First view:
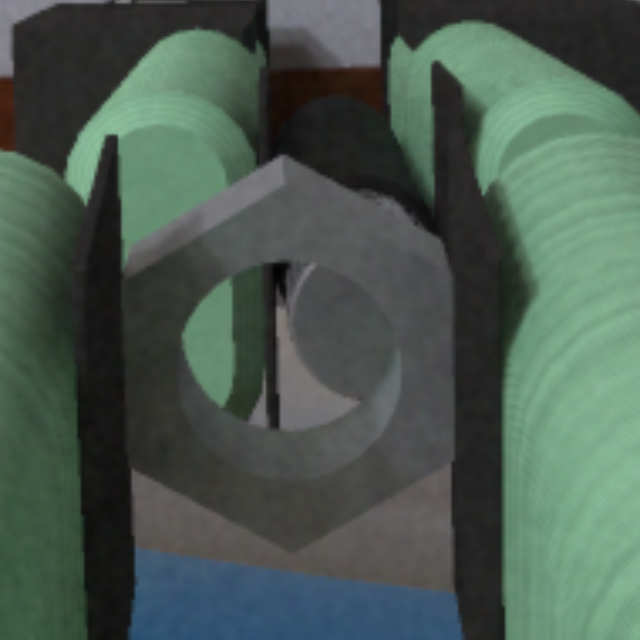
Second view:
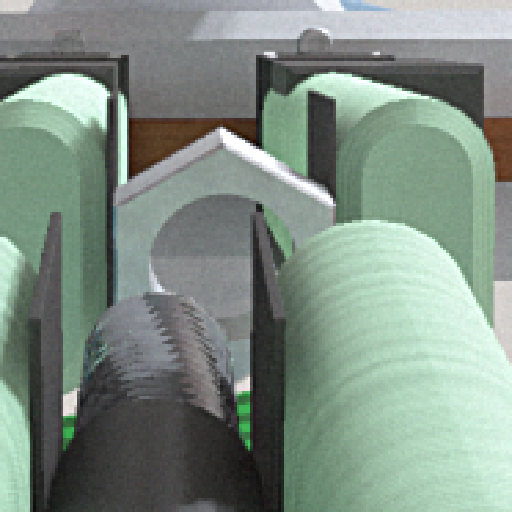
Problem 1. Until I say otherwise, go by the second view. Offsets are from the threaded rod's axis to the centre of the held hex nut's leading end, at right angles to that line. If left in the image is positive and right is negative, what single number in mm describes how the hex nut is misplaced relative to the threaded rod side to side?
-5.0 mm

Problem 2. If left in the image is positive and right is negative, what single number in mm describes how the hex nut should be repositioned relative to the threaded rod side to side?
+5.0 mm

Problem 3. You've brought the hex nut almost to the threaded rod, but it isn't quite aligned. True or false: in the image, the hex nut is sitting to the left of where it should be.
False

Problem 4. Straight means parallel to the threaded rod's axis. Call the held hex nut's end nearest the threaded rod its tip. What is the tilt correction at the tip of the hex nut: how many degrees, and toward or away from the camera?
4° away from the camera

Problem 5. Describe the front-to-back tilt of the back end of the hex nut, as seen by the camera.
Leaning away from the camera

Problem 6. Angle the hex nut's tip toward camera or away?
away

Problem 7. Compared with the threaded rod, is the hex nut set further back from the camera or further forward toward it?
Further forward

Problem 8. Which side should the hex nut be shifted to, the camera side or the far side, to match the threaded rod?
The far side, 1.9 mm.
